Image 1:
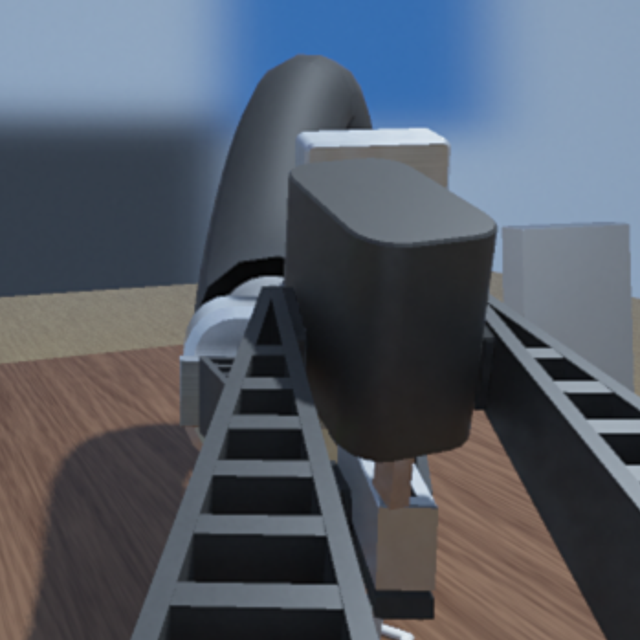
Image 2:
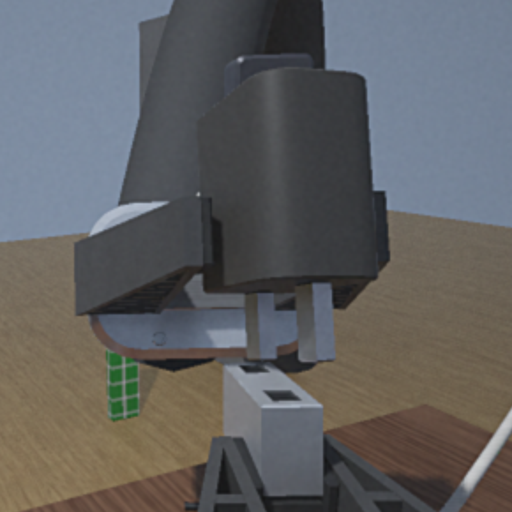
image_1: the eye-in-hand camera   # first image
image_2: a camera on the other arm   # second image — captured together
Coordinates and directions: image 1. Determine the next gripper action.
Swing the held item's back end 3 deg left and 11 deg to the far side, pivoting on its tip. Twist it 15 deg clockwise, as seen from its back end. Shift the held item 4.0 mm right and 7.1 mm to the far side. Then slide it straight in.
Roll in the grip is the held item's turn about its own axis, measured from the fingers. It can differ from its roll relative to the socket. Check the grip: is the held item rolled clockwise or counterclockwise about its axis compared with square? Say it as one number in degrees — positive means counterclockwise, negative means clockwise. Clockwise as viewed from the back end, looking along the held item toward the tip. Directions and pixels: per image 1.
15
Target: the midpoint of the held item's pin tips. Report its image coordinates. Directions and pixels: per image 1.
(361, 454)
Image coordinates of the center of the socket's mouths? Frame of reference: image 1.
(382, 452)
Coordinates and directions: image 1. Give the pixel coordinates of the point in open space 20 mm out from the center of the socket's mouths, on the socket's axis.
(385, 359)
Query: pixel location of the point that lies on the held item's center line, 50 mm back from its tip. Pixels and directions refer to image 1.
(381, 226)
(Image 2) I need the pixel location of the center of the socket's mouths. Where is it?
(266, 381)
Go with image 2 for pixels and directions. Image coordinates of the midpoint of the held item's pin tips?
(287, 361)
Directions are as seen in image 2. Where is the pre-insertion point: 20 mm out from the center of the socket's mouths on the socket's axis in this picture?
(266, 283)
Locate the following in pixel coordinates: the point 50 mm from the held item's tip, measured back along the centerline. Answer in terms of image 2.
(275, 130)
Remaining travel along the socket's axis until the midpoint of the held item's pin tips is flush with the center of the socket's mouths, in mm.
2.7 mm
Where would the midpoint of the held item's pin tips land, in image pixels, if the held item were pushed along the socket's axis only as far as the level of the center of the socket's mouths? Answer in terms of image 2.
(287, 373)
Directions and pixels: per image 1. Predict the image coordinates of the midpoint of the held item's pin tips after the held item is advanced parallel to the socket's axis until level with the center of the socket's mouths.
(361, 467)
